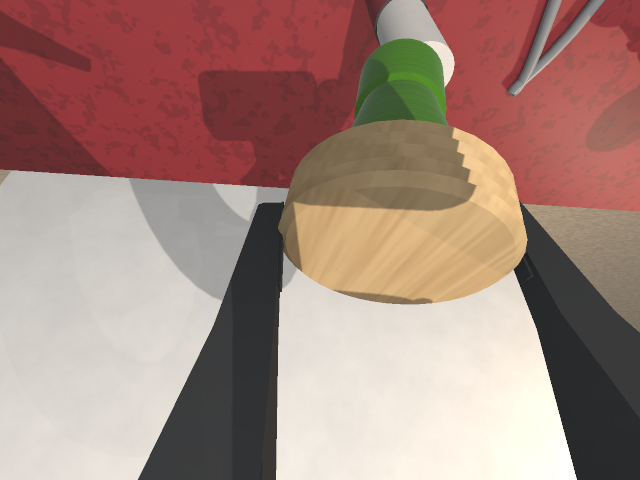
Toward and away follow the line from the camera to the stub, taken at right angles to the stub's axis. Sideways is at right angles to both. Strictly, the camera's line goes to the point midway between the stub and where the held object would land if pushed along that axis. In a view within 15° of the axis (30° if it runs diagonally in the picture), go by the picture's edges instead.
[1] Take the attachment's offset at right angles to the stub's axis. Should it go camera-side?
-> No.
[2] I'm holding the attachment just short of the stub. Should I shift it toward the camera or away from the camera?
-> I should shift it away from the camera.
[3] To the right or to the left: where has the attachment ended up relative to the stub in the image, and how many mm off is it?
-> To the left, 8.1 mm
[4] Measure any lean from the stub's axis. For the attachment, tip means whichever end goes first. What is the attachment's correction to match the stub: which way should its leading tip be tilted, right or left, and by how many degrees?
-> Left, 11 degrees
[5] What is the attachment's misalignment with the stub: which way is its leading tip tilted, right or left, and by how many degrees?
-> Right, 11 degrees
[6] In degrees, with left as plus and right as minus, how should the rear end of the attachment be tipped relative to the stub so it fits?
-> -11°
